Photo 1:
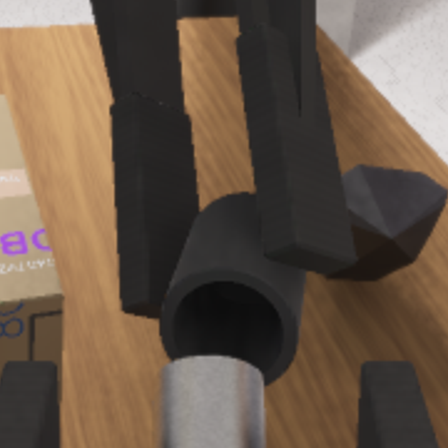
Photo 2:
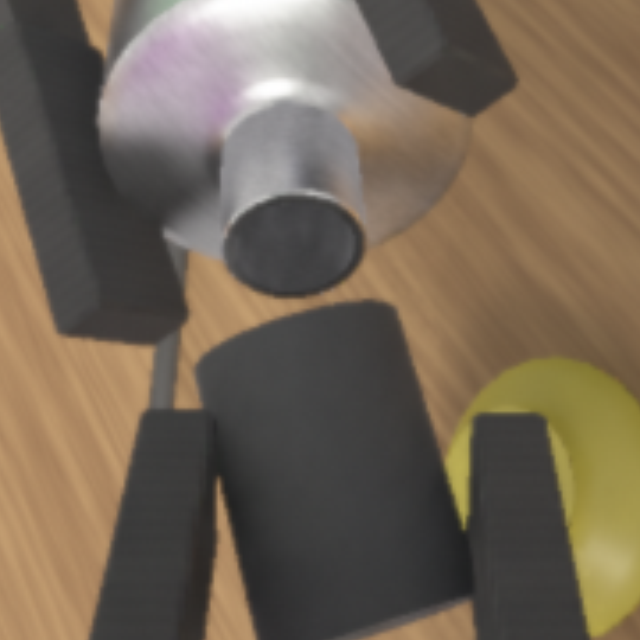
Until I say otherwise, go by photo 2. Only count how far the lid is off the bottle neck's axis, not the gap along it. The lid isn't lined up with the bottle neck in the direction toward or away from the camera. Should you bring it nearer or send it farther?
Nearer
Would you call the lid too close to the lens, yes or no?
No
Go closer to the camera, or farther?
Closer.
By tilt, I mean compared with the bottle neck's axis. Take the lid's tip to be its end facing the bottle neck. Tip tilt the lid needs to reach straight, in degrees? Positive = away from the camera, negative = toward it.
+30°
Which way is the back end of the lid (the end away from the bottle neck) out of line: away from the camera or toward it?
Away from the camera
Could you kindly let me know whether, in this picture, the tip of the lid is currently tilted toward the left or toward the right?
The tip is tilted toward the left.
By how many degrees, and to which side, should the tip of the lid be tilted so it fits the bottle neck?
12° to the right
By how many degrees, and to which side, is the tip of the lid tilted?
12° to the left
